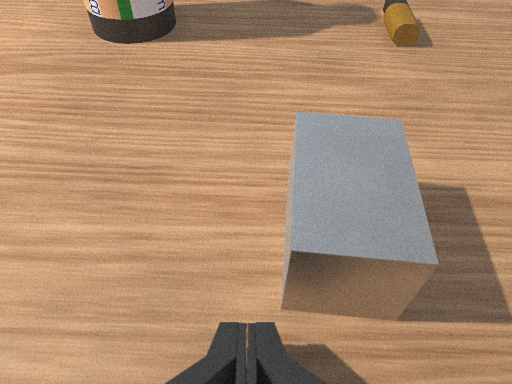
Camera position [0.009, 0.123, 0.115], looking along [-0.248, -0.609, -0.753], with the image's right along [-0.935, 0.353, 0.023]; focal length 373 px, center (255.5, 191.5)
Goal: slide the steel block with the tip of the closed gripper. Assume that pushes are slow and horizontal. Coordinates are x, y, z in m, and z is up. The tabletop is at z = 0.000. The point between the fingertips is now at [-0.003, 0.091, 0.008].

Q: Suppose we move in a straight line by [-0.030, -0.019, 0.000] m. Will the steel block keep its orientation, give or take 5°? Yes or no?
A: Yes
